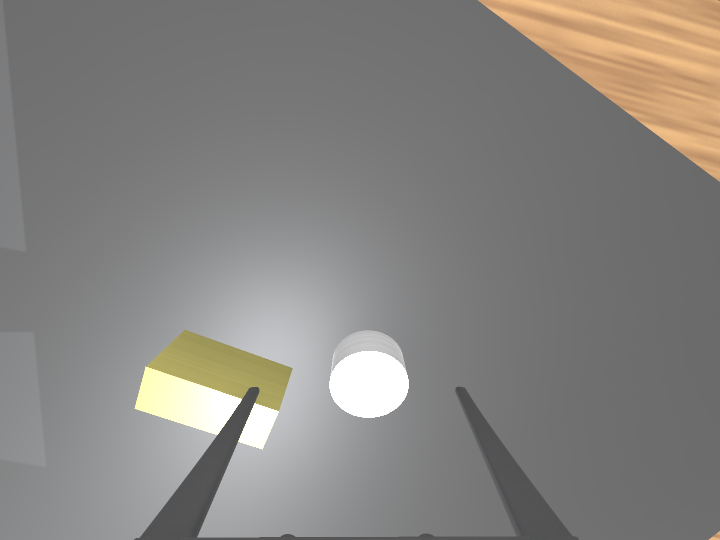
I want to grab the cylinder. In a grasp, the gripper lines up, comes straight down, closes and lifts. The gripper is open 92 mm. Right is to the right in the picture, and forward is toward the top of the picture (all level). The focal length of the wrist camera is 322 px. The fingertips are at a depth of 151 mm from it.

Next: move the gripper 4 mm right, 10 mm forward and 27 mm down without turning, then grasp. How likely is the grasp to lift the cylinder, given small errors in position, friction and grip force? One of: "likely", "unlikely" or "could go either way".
unlikely

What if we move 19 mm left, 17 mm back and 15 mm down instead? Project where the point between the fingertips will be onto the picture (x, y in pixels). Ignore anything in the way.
[321, 398]

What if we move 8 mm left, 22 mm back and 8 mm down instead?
[341, 416]

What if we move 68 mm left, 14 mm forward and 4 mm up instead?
[205, 370]

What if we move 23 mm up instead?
[357, 428]
